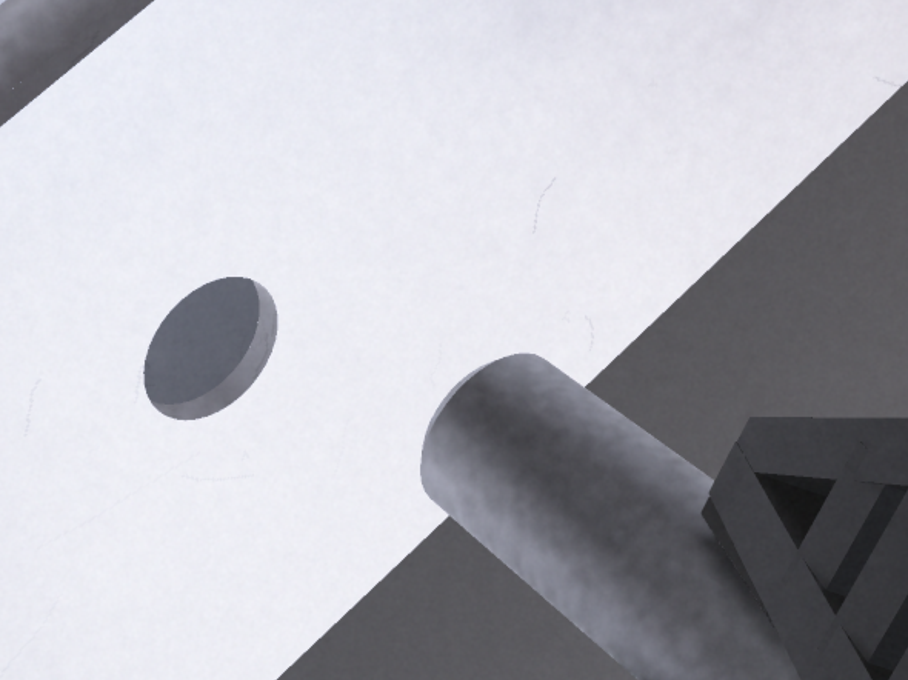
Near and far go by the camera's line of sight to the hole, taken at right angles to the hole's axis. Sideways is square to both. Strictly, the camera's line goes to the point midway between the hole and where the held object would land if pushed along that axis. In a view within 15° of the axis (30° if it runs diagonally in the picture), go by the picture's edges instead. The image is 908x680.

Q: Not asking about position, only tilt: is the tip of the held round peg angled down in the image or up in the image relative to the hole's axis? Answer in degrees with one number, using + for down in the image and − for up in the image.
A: -2
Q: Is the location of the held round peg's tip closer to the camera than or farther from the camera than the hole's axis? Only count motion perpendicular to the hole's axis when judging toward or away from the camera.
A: closer
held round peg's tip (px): [478, 421]
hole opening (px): [212, 349]
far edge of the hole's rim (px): [254, 381]
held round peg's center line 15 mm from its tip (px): [699, 597]
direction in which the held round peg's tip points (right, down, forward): [-0.53, -0.44, 0.73]
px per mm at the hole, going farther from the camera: 10.3
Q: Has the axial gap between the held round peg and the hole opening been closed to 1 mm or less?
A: no
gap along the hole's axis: 23 mm
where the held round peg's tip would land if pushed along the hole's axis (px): [231, 238]
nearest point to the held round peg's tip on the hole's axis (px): [445, 546]
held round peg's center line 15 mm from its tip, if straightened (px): [704, 589]
